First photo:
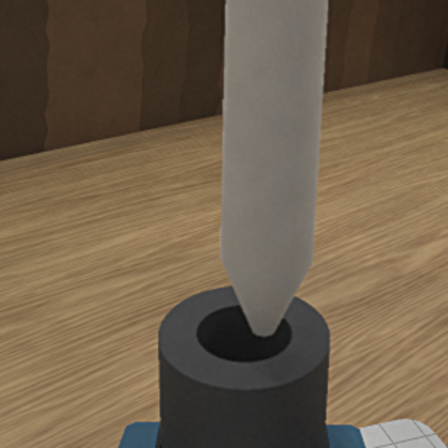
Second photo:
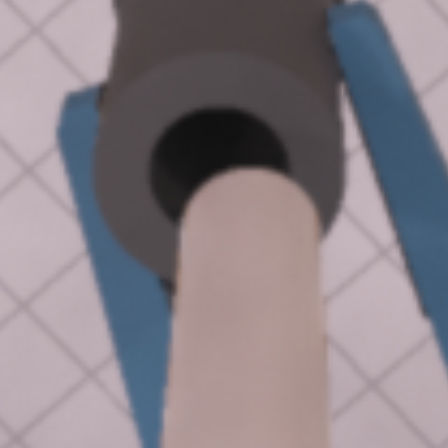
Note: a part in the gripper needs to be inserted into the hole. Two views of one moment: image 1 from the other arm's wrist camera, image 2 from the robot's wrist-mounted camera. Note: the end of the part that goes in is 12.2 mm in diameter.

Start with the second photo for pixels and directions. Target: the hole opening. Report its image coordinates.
[219, 172]
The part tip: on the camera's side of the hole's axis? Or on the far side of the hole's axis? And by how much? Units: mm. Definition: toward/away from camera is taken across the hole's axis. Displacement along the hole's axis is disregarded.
0.7 mm to the far side
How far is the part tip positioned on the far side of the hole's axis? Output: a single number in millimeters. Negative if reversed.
0.7
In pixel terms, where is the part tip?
[251, 189]
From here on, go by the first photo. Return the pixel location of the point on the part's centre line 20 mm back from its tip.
[269, 192]
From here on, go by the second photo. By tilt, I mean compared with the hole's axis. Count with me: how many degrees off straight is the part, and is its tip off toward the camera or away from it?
3 degrees, away from the camera.
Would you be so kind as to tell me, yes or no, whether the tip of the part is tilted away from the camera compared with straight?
Yes
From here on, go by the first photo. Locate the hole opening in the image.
[244, 332]
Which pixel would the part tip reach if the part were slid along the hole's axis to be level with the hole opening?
[263, 340]
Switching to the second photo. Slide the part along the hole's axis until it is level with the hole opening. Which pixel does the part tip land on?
[252, 181]
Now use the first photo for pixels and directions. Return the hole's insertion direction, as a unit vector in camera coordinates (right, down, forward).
[-0.02, 0.95, 0.31]
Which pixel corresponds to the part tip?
[263, 329]
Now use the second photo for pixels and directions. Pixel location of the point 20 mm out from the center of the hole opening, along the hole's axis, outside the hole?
[214, 269]
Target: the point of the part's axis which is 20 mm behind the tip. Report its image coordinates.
[250, 277]
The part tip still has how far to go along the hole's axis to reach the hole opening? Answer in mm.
1.7 mm
